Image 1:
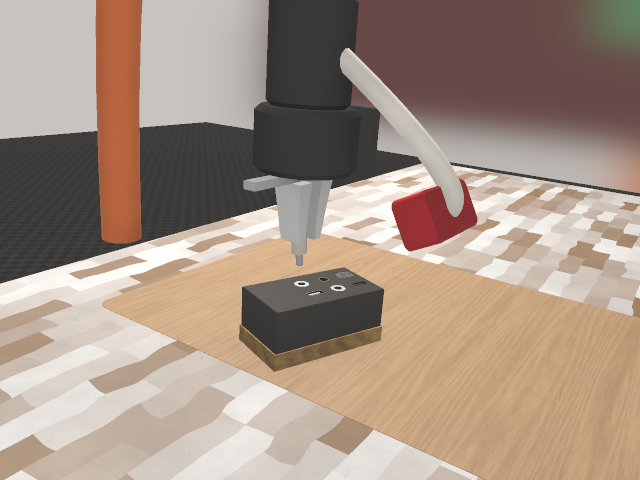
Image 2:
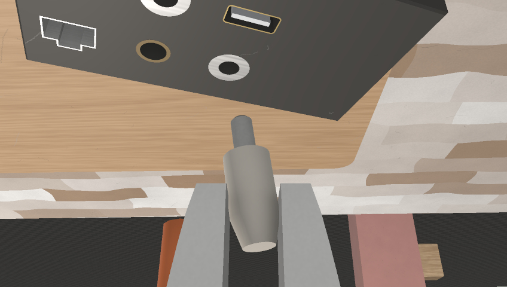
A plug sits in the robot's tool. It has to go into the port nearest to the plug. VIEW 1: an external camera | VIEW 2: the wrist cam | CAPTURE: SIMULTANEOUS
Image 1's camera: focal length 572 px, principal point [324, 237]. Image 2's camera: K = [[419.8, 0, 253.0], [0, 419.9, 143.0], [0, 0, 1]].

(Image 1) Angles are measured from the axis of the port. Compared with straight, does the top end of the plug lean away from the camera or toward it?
toward

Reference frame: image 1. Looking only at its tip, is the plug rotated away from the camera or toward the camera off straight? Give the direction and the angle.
Away from the camera, 7°

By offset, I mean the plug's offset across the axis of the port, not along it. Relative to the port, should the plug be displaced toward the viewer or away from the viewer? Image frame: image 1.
Away from the viewer

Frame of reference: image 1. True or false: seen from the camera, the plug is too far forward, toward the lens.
True

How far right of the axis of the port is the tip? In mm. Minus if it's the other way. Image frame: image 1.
-2

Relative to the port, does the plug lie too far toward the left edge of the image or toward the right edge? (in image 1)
It lies too far toward the left edge.

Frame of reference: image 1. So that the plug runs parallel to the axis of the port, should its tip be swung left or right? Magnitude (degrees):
4° left

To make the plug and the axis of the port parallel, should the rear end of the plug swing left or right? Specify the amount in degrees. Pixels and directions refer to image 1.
4° right
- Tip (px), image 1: [299, 265]
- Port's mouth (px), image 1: [301, 283]
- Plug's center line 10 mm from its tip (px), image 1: [299, 253]
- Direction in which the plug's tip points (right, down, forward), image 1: [0.00, 0.91, 0.42]
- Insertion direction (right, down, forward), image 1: [-0.07, 0.95, 0.31]
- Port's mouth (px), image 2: [229, 68]
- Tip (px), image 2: [240, 119]
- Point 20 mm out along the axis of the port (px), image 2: [226, 130]
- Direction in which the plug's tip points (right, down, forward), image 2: [-0.14, -0.87, 0.48]
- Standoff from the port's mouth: 16 mm
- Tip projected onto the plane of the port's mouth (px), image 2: [241, 68]
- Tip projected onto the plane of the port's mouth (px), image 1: [298, 284]
